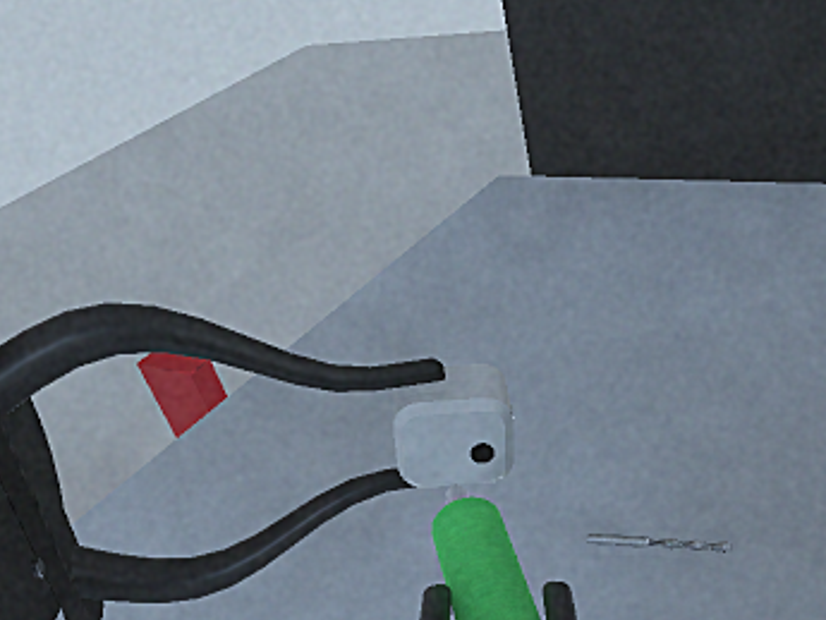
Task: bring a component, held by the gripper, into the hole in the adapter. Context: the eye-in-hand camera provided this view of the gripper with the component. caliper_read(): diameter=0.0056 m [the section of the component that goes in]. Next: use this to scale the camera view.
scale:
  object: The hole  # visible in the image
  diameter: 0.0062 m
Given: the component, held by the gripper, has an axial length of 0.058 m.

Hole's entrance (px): (482, 453)
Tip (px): (454, 488)
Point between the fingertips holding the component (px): (497, 592)
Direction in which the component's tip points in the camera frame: [-0.21, -0.61, 0.77]
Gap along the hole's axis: 22.4 mm
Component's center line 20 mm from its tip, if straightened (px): (459, 545)
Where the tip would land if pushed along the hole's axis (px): (450, 434)
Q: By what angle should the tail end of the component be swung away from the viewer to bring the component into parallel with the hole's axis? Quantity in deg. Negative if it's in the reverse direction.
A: 0
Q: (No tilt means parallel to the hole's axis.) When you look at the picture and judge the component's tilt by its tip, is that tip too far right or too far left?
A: The tip is too far left.
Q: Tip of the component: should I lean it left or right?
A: Right.
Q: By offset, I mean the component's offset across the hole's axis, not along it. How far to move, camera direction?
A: 6.6 mm away from the camera.
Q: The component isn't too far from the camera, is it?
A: No, it isn't.
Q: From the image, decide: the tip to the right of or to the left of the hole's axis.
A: Left
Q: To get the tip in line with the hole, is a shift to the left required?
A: No
